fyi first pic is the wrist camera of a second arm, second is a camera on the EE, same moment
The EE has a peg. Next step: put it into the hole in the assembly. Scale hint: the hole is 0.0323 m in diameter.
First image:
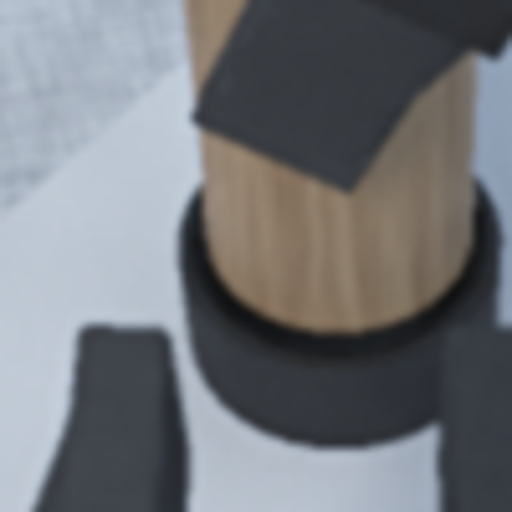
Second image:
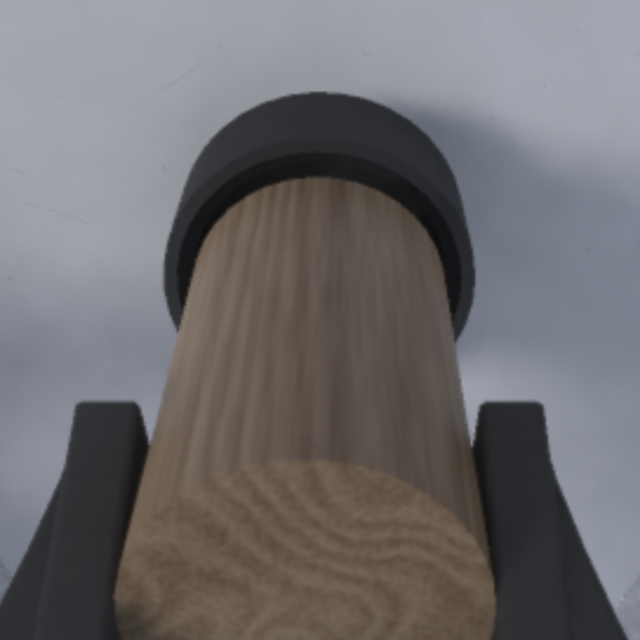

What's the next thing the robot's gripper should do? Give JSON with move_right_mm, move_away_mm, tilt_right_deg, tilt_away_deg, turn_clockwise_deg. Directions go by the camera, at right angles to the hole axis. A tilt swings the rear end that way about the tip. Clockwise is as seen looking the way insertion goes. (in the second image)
{"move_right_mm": 0.0, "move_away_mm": -0.1, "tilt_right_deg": 0, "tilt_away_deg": 0, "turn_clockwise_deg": 0}
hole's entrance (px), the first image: (339, 237)
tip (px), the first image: (339, 226)
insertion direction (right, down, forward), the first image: [0.01, 0.73, 0.68]
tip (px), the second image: (318, 292)
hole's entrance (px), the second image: (319, 283)
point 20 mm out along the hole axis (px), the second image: (315, 370)
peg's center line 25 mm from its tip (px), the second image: (314, 408)
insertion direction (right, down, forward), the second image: [0.00, -0.43, 0.90]
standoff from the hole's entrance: 2 mm
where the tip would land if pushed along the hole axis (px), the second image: (319, 284)
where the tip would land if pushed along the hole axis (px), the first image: (340, 238)
